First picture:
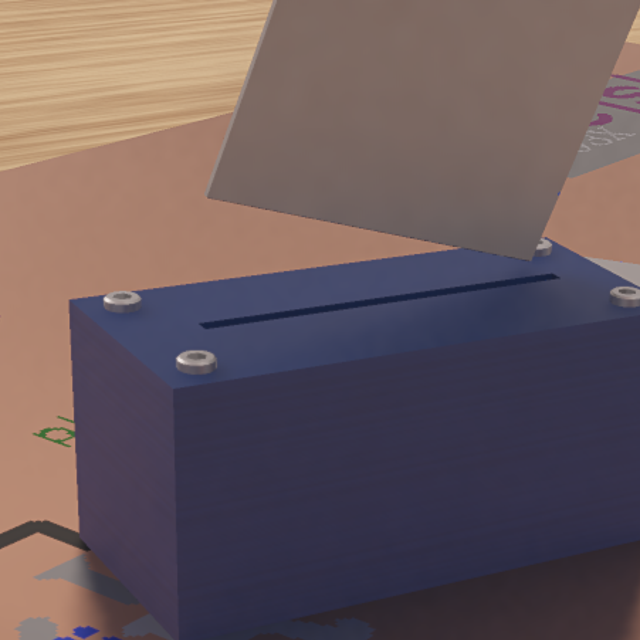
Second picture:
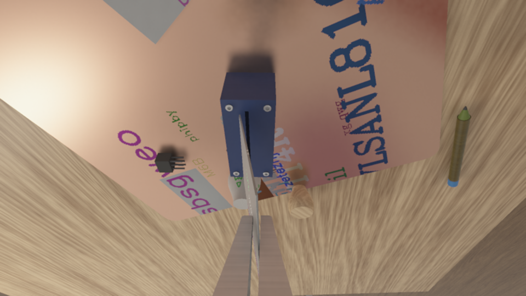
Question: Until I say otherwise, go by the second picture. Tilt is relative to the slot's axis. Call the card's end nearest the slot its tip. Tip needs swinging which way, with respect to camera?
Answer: Toward the camera.
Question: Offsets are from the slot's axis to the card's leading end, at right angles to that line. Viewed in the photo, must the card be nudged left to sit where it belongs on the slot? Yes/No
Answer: No
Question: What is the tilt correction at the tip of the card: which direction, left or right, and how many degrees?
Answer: Right, 7.5°
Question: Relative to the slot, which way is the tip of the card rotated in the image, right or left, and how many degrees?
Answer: Left, 7.5 degrees
